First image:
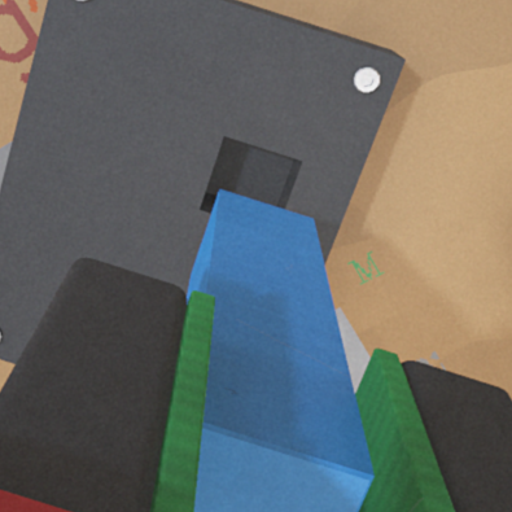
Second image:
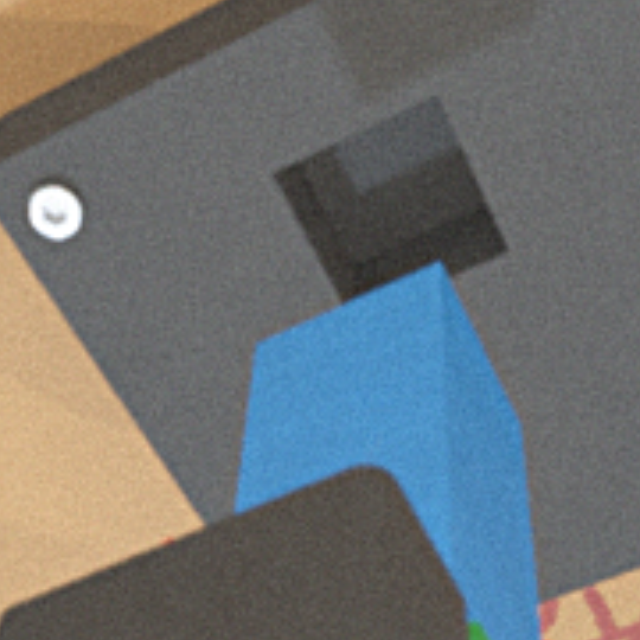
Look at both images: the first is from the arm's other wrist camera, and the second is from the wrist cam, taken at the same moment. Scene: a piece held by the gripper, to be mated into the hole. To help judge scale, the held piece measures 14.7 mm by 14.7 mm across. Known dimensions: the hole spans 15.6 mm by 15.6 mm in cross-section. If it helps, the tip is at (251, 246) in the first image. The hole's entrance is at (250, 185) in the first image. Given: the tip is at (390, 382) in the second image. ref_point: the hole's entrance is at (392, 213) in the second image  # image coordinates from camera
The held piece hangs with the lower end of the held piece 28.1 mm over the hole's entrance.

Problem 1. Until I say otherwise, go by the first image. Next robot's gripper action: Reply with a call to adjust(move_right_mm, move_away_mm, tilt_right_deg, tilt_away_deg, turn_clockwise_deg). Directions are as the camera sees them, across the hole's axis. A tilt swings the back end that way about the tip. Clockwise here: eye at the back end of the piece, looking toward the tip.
adjust(-0.1, -0.1, 0, 0, 0)
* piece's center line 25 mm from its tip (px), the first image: (251, 332)
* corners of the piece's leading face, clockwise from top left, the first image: (219, 188), (313, 217), (281, 302), (191, 273)
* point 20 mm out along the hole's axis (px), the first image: (250, 225)
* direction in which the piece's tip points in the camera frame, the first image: [0.07, -0.24, 0.97]
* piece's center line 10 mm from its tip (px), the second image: (390, 458)
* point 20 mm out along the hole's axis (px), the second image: (391, 329)
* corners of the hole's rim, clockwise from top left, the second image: (271, 173), (437, 93), (509, 251), (351, 321)
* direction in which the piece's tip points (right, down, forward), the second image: [0.03, -0.69, 0.72]
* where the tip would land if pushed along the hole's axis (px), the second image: (392, 211)
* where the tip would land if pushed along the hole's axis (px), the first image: (251, 186)
